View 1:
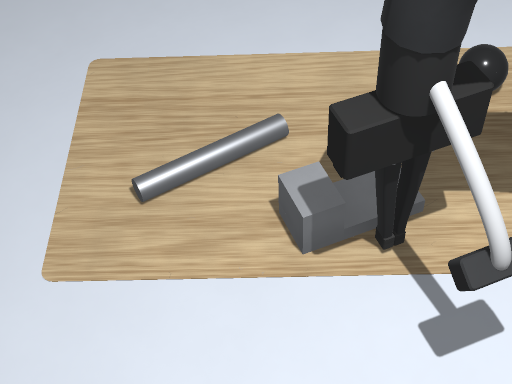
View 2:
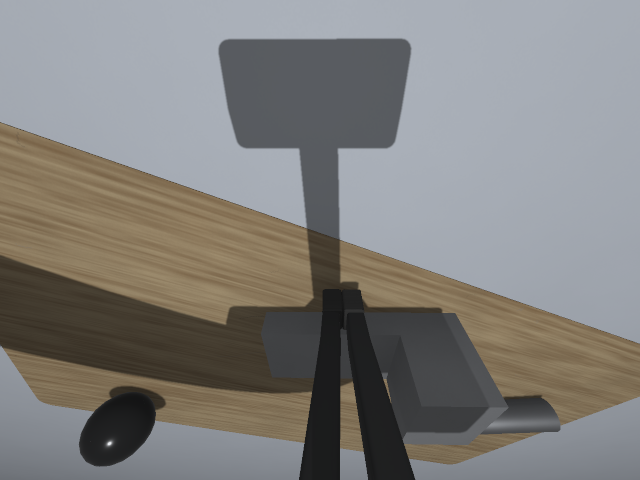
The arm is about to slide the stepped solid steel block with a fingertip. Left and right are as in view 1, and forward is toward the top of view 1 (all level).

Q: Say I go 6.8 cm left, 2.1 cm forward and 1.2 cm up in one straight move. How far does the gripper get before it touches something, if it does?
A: About 2.1 cm
